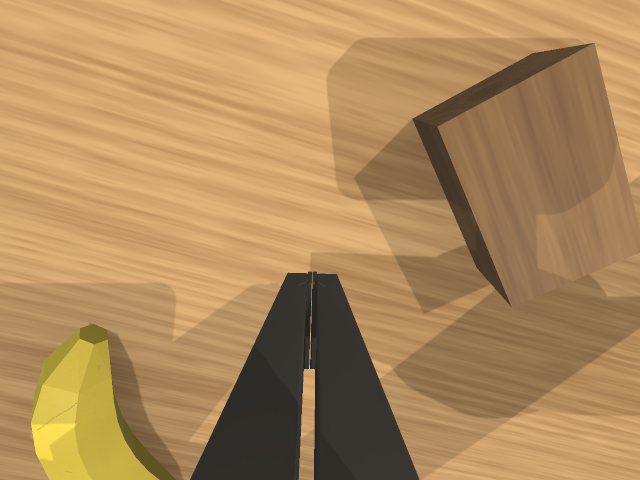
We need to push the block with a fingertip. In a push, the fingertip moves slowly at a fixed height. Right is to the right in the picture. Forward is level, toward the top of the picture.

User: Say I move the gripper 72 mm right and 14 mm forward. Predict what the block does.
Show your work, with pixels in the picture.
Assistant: The push goes from (312, 284) to (554, 240).
In the picture, it goes mostly right.
The center of mass is at (522, 180). Projected to the push's height, it's at (535, 186).
The push's line passes below the center of mass.
Pushing right, below the center of mass, turns it counterclockwise.
Answer: It slides, and turns counterclockwise by about 40° (seen from above).
